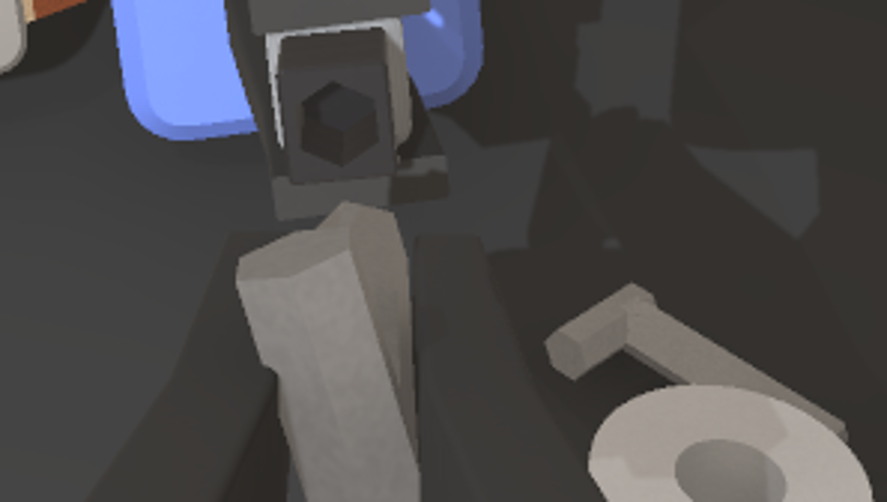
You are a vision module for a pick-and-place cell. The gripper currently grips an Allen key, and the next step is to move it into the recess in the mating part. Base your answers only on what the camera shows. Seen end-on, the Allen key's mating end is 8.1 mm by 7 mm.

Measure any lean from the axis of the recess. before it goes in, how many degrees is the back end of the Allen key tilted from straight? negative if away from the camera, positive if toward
+4°

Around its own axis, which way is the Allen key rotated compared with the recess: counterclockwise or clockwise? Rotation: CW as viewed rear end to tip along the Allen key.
counterclockwise

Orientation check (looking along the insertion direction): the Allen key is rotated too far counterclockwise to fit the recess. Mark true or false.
True

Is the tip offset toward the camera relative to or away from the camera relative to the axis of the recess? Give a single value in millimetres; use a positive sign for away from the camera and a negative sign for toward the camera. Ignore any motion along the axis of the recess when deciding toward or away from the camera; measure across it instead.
-0.4

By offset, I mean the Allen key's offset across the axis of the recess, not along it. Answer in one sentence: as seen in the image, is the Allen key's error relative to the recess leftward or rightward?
Its error is rightward.
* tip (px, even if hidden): (358, 245)
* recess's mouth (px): (337, 124)
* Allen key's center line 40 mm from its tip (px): (355, 466)
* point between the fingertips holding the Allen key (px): (351, 347)
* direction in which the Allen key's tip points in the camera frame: [0.00, -0.21, 0.98]
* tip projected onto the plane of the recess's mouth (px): (359, 120)
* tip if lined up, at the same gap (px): (331, 249)
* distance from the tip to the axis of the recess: 2.1 mm
